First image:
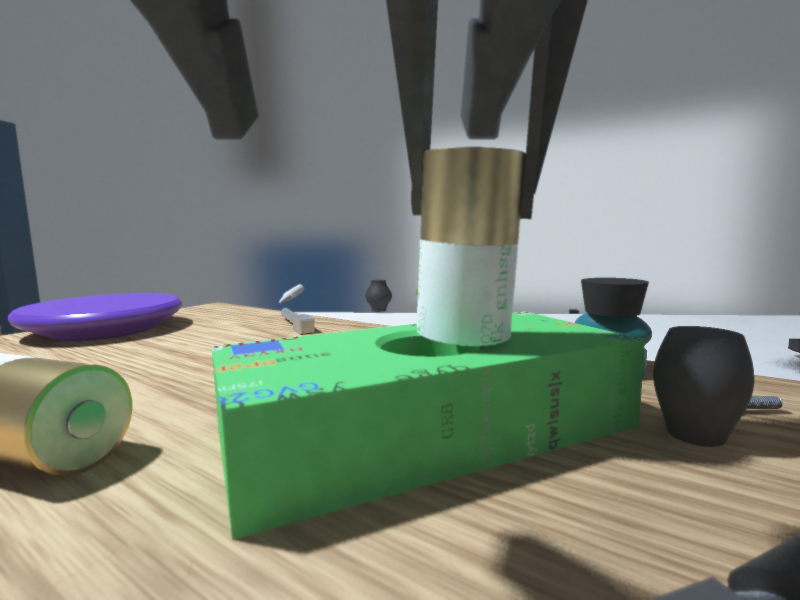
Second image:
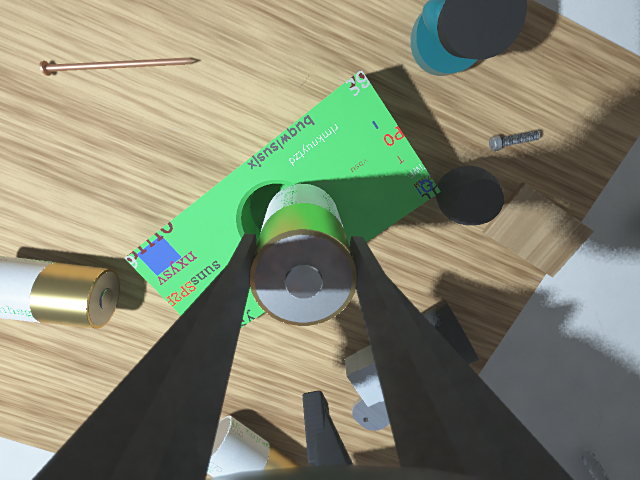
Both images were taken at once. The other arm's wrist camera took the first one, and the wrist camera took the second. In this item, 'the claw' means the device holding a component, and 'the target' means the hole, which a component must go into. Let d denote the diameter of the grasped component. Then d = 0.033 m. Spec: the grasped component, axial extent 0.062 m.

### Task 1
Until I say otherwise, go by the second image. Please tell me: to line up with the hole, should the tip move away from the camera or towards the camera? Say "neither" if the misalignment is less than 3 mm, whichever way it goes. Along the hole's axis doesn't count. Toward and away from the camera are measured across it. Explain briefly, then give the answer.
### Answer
The second image: tip at (302, 219), hole at (278, 221)
The first image: tip at (463, 332), hole at (429, 341)
Let g be the gap along the axis, d the offset away from the second image's camera, and s the offset to the right in the second image
s ≈ 10.4 mm
In the second image it looks -5.4 mm out along the axis: 0.29 g + 0.95 d - 0.1 s = -5.4
In the first image it looks 3.3 mm out along the axis: 0.97 g - 0.22 d - 0.11 s = 3.3
Solving: g = 3.3 mm, d = -5.6 mm
Final answer: away

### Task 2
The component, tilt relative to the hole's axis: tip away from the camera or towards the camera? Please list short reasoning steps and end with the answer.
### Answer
If it were straight, the component would be seen about 16° from end-on
It's seen about 18° from end-on
Its rear end leans 18 - 16 = 2° away from the camera, so its tip points towards the camera
Final answer: towards

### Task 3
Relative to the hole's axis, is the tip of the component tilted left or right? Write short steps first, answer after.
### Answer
Tip at (302, 219)
50 mm back along its center line: (303, 265)
If it were straight, that would be at (295, 259)
The difference has a component of 9.9 px right
At about 3.03 px/mm, that's 9.9 / 3.03 = 3.3 mm
Its rear end leans asin(3.3 / 50) = 4° that way, so its tip points left
Final answer: left
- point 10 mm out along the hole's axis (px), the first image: (429, 313)
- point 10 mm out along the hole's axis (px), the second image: (275, 227)
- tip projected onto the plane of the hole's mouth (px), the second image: (302, 217)
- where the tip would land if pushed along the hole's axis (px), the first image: (463, 341)
